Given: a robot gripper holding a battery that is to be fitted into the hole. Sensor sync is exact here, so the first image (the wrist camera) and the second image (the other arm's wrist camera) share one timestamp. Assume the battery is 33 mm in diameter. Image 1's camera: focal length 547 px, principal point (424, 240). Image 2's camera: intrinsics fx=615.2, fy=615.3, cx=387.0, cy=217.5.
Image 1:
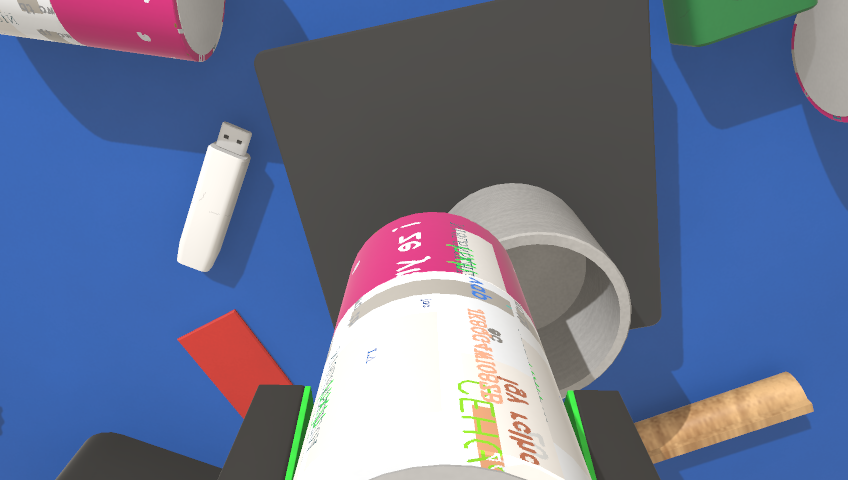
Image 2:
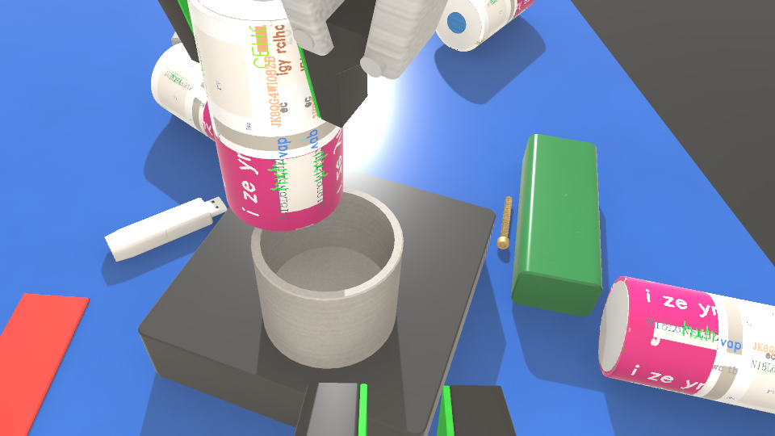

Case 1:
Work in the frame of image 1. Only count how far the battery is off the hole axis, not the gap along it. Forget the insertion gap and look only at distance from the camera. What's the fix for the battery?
Move it away from the camera.

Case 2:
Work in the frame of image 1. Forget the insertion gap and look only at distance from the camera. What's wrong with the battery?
Too close to the camera.

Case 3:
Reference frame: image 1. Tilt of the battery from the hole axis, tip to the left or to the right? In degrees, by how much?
0 degrees

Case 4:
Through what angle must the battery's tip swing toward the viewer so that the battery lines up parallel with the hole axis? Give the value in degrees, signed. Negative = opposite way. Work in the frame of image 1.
0
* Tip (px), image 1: (432, 289)
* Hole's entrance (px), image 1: (532, 324)
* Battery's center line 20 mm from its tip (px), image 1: (434, 345)
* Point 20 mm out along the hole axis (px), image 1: (554, 385)
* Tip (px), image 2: (285, 189)
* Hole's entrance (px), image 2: (327, 237)
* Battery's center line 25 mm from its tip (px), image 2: (278, 119)
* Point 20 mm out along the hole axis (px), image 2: (326, 183)
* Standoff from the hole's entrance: 0 mm
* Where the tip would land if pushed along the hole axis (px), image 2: (285, 189)
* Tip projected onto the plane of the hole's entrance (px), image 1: (432, 289)
